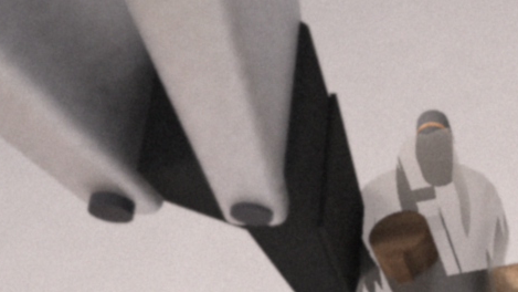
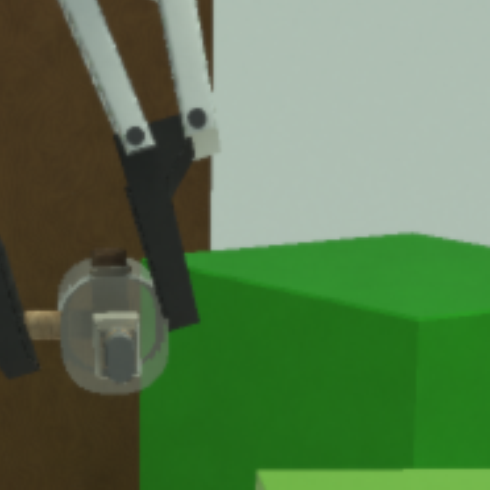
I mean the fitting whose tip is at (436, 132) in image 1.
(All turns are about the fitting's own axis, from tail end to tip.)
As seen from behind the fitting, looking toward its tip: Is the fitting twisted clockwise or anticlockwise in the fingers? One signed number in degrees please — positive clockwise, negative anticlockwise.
-15
